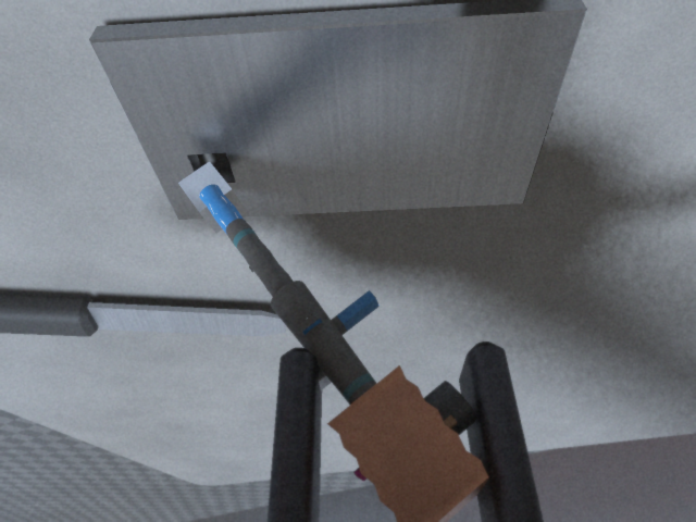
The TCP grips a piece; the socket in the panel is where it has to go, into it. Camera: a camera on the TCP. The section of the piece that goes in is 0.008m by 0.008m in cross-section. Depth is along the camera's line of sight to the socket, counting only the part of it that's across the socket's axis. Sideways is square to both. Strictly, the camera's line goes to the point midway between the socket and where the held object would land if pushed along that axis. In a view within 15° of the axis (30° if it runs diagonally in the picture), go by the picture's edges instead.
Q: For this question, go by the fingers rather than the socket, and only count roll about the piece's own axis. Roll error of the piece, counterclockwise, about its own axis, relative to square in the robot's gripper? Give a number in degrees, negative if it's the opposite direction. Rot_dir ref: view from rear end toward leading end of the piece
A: +12
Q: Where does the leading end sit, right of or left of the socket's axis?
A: Left
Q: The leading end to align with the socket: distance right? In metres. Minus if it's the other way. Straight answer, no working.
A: +0.001
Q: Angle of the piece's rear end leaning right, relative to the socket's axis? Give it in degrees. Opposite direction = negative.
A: +31
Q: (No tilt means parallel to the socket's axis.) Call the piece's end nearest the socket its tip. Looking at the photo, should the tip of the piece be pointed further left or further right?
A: It should be pointed further right.
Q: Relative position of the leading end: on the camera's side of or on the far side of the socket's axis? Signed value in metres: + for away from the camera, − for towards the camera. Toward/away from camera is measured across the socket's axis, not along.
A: 0.000
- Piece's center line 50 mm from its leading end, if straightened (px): [149, 406]
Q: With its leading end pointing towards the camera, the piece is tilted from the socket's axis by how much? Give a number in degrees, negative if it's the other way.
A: -16
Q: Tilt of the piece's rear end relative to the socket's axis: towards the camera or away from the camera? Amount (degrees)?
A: Towards, 16 degrees
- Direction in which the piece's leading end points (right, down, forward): [-0.58, -0.64, 0.51]
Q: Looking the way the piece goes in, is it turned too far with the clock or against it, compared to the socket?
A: Against it
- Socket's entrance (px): [211, 169]
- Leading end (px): [202, 183]
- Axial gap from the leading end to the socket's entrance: 0.005 m
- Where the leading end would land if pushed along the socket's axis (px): [205, 166]
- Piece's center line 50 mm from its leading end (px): [329, 350]
